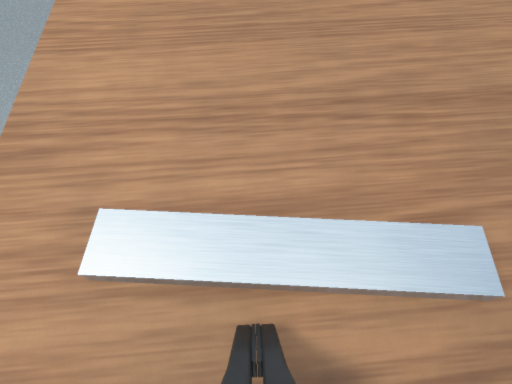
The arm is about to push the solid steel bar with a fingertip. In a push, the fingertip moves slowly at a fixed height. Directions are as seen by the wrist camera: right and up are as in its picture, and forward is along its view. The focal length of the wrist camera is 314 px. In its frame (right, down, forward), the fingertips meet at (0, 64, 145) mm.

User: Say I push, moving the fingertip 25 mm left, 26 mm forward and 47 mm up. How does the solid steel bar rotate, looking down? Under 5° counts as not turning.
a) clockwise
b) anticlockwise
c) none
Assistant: a

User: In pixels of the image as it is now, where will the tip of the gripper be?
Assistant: (209, 223)

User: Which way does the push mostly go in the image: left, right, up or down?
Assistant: up

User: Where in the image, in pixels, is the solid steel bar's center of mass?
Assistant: (286, 253)

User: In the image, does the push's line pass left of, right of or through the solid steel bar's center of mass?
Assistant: Left of it
